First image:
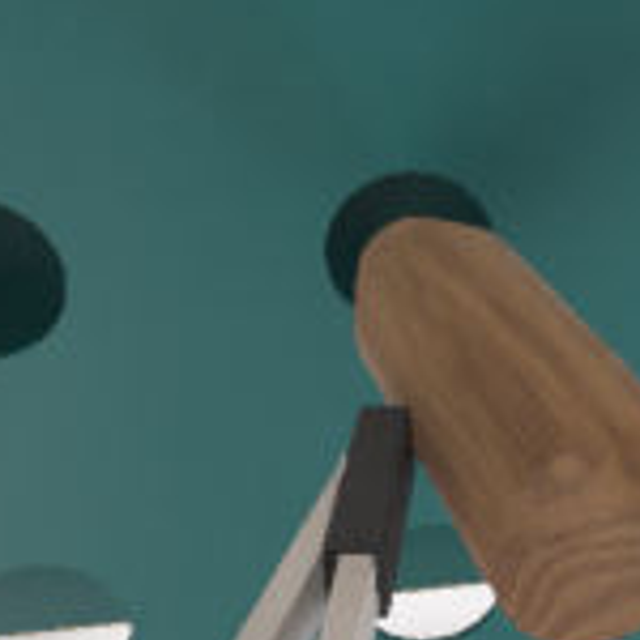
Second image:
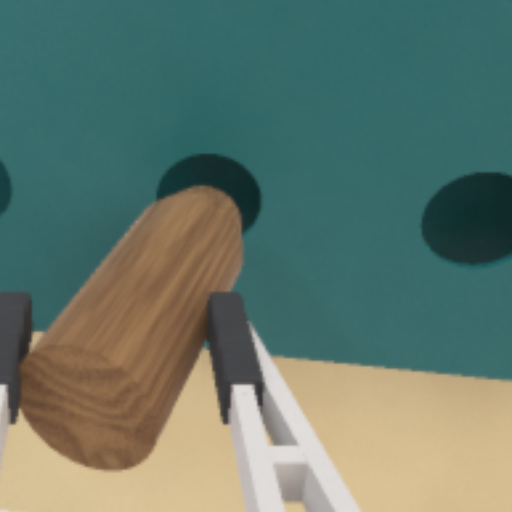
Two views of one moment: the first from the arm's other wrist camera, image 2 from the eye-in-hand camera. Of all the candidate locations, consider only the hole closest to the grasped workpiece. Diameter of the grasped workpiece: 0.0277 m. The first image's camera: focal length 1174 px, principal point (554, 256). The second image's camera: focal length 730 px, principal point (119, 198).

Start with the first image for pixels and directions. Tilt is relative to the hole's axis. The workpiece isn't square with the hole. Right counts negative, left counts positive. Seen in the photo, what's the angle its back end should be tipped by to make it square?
13°

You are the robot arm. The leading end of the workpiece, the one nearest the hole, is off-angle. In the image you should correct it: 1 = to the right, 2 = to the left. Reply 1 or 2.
1
